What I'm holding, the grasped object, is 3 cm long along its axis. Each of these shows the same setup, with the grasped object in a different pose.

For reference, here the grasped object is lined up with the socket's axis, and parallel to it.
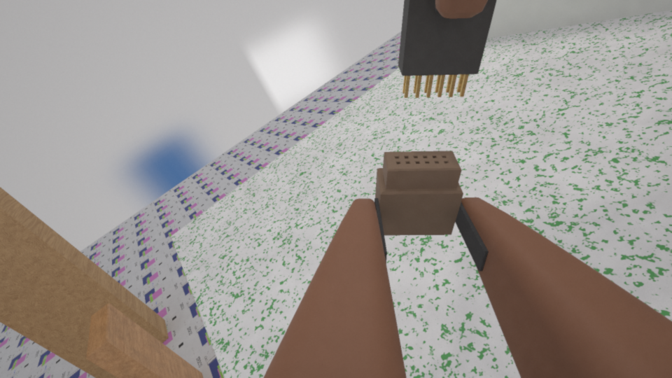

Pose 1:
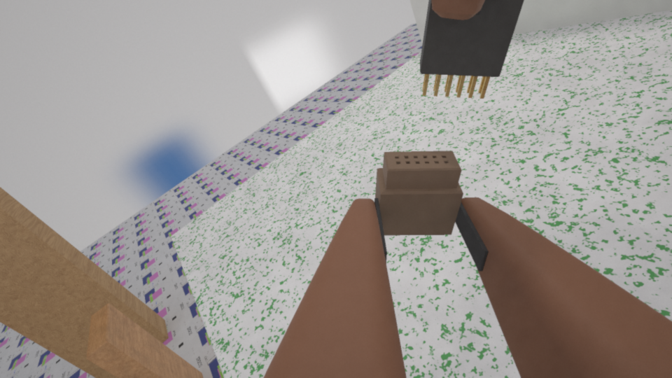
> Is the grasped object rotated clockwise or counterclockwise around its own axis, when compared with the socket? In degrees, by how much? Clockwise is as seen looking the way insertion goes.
clockwise, 9°
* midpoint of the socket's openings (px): (421, 159)

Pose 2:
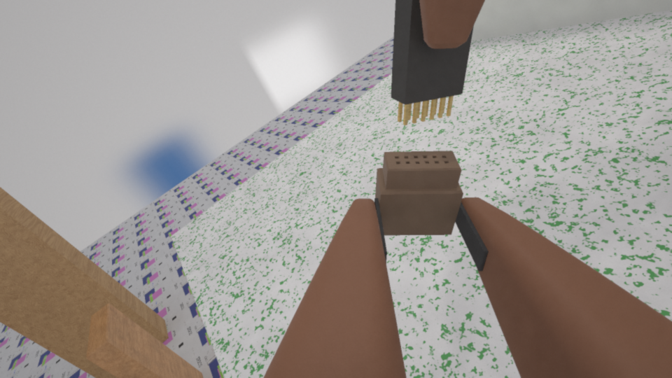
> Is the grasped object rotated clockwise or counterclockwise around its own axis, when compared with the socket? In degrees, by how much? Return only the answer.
counterclockwise, 24°
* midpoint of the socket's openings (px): (421, 159)

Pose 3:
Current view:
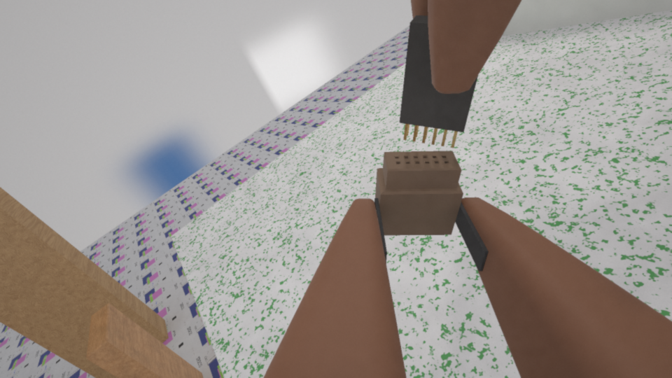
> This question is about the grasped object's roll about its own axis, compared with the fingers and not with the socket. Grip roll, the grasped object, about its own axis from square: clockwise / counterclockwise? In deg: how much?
clockwise, 20°
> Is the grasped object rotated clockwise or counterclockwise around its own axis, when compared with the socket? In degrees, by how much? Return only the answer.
clockwise, 20°
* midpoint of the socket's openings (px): (421, 159)

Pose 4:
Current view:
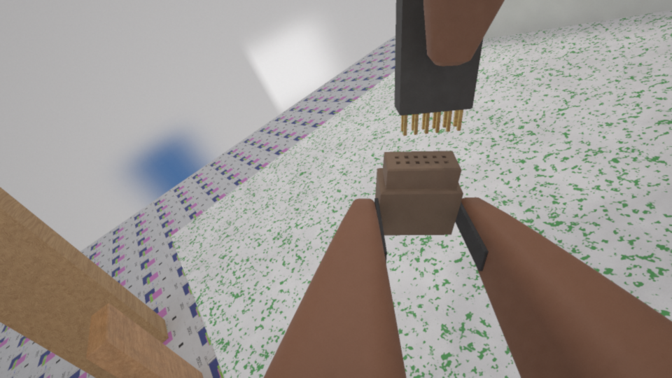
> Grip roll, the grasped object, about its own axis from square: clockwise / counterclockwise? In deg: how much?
0°
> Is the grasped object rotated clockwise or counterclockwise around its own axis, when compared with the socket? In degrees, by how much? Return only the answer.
counterclockwise, 3°
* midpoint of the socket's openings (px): (421, 159)

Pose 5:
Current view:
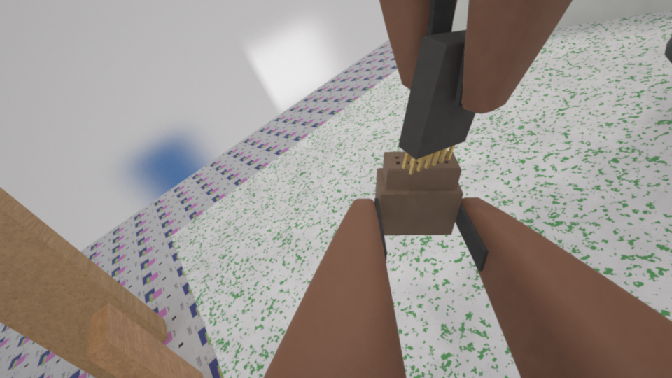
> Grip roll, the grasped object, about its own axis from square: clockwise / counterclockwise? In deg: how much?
clockwise, 5°
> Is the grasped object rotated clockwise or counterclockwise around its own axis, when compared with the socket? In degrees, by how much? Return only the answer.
counterclockwise, 33°
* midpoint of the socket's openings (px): (421, 159)

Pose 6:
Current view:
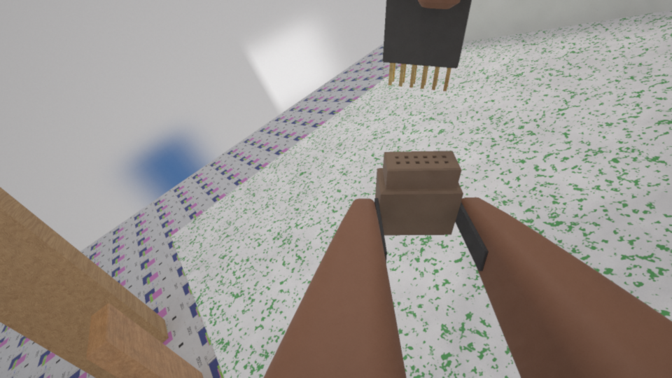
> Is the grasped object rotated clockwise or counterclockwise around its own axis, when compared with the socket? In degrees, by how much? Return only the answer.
clockwise, 20°
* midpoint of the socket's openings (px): (421, 159)

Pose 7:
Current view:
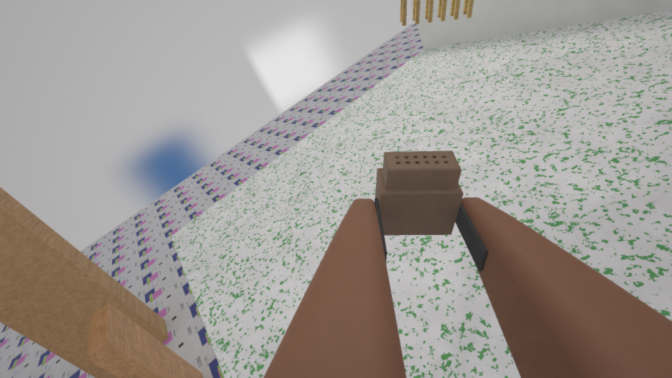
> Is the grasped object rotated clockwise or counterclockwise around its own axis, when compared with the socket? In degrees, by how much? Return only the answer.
0°
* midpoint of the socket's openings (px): (421, 159)
